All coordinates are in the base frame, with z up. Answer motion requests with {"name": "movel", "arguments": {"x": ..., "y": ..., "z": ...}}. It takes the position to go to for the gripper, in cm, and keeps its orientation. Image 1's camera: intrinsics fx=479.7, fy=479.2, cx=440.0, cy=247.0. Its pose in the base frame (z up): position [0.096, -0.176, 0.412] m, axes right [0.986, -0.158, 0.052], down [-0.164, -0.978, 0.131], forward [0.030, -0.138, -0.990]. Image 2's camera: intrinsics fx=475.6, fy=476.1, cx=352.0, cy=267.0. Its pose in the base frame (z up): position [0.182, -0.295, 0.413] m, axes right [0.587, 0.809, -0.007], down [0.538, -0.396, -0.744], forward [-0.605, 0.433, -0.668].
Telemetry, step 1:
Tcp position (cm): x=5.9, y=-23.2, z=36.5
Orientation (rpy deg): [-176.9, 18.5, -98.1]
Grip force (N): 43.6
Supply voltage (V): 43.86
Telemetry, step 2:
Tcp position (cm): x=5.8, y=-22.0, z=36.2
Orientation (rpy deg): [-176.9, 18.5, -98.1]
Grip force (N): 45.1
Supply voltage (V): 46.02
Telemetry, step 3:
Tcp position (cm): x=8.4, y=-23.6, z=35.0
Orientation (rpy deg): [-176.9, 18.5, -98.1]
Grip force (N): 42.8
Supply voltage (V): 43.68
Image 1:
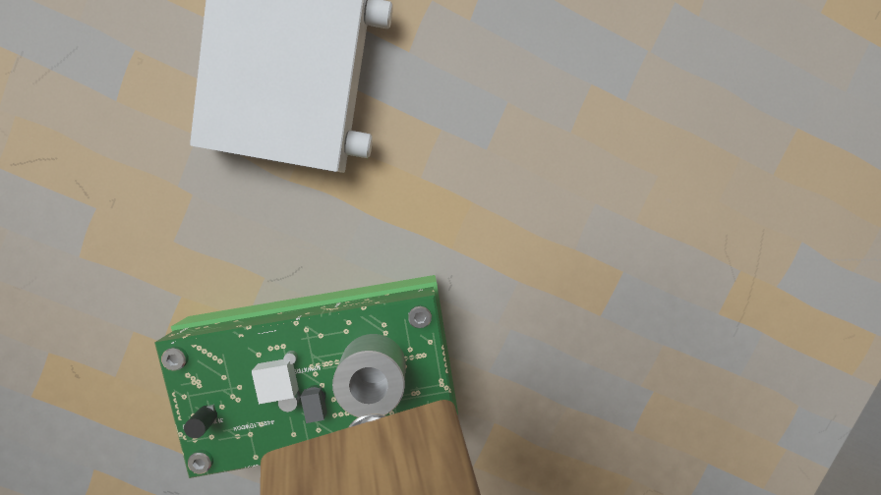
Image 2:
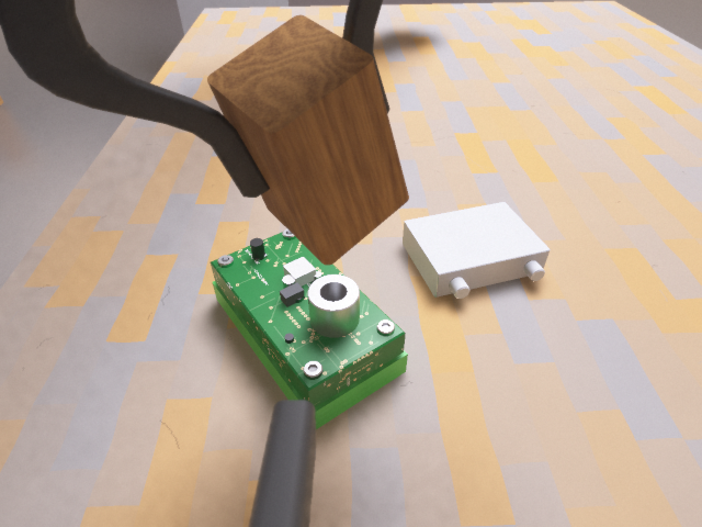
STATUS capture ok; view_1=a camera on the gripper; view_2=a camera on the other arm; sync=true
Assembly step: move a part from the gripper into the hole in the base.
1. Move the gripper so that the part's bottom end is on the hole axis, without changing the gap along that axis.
{"name": "movel", "arguments": {"x": 8.0, "y": -23.9, "z": 35.0}}
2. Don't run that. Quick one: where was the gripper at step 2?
x=5.8, y=-22.0, z=36.2
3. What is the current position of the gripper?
x=8.4, y=-23.6, z=35.0
